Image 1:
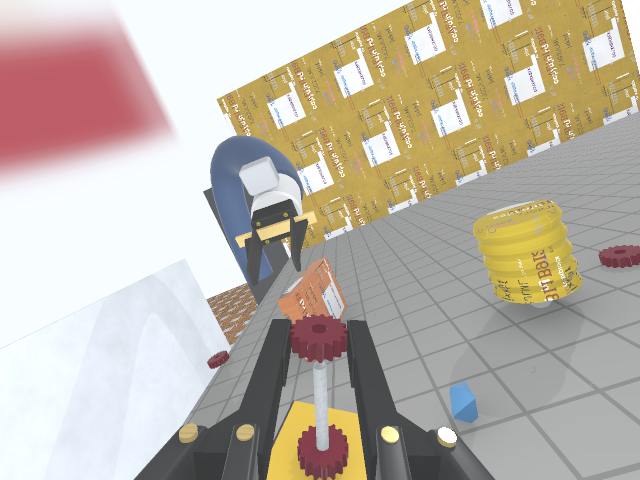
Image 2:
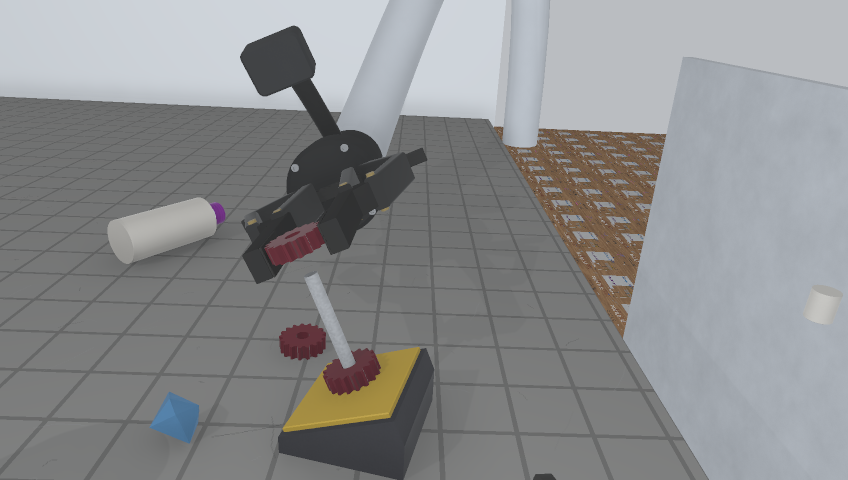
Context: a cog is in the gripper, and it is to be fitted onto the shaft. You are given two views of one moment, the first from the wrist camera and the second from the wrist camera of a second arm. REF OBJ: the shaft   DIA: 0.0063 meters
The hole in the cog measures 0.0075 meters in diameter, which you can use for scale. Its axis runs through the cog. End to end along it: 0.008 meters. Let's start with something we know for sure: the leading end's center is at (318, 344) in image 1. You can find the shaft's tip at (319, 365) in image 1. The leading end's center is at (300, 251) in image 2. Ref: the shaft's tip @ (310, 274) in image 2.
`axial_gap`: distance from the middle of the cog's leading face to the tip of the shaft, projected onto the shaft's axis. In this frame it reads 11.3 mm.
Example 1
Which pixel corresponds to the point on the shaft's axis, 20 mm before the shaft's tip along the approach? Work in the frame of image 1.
(318, 327)
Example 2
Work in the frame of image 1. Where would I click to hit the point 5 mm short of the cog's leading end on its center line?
(318, 334)
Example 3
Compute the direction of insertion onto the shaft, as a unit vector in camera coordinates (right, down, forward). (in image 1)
[0.03, 0.96, 0.27]
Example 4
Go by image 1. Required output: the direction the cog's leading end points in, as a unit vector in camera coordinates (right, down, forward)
[-0.01, 0.96, 0.27]
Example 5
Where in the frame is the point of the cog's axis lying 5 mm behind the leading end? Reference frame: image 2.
(295, 241)
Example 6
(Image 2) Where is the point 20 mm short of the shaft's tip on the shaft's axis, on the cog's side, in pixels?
(292, 232)
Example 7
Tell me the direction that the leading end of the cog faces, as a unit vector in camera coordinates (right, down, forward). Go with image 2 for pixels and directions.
[0.37, 0.89, 0.28]
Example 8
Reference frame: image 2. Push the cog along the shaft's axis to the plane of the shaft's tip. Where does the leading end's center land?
(310, 274)
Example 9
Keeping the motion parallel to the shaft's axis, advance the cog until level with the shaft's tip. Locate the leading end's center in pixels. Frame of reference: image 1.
(319, 365)
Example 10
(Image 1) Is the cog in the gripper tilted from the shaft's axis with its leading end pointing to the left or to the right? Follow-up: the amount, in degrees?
3 degrees left
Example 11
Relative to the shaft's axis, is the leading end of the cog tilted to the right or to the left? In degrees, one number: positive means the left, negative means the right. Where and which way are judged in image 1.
3
